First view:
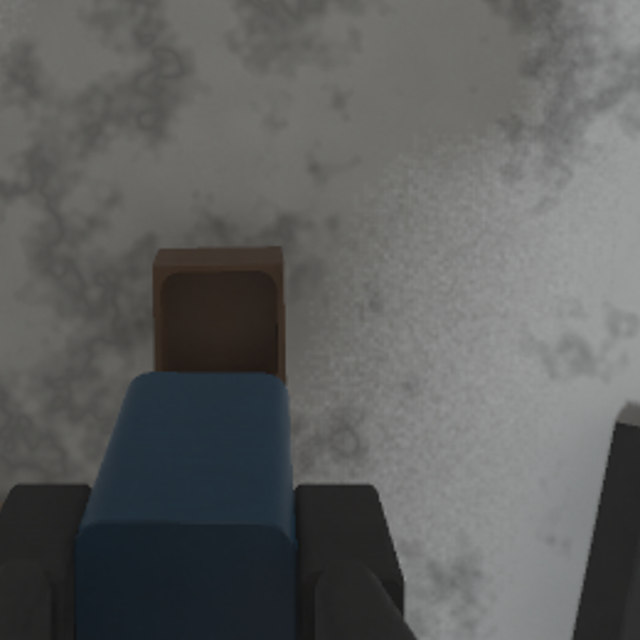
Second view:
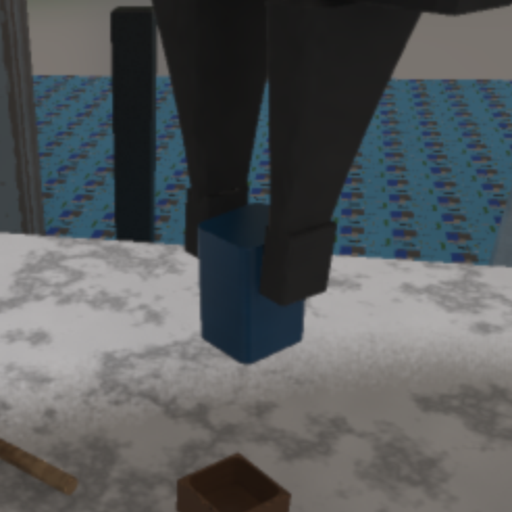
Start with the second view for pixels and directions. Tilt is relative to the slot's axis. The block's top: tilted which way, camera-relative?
Toward the camera.

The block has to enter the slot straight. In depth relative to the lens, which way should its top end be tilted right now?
Away from the lens

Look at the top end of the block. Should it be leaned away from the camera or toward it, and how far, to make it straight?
Away from the camera, 2 degrees

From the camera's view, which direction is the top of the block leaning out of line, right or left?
Left

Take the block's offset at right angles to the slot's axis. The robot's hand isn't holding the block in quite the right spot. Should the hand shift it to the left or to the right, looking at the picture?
It should shift it to the left.

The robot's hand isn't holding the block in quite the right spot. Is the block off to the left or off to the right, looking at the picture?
It's off to the right.
